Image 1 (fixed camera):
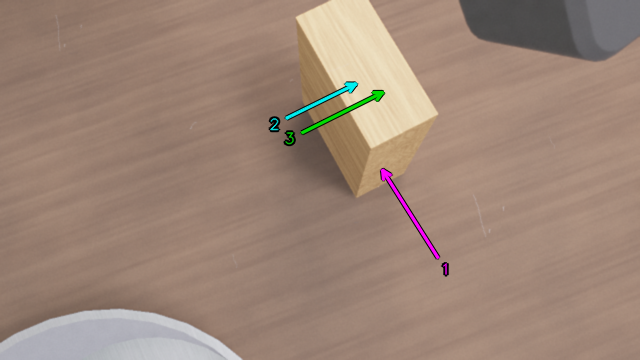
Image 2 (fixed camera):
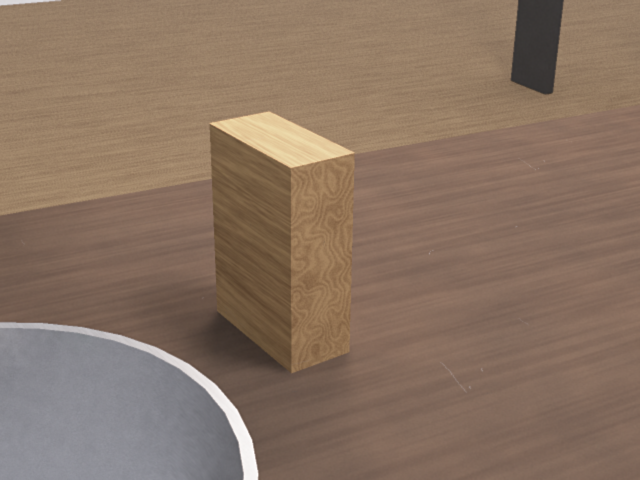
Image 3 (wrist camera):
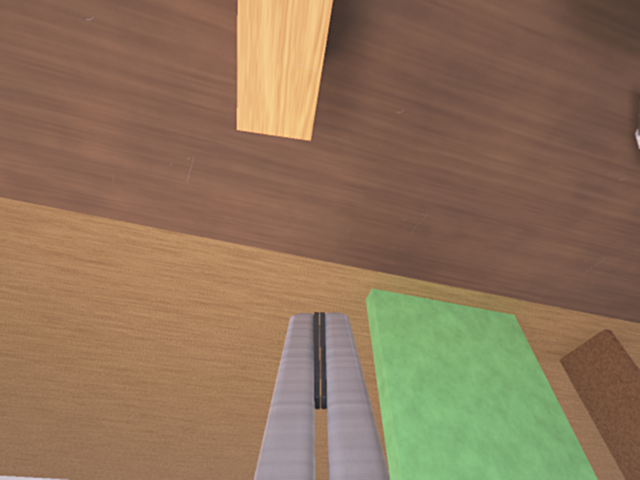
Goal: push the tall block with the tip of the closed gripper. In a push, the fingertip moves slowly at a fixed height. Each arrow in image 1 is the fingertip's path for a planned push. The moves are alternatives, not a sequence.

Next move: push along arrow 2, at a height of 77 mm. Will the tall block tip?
Yes.

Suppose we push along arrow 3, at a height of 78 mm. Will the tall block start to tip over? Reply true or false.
true
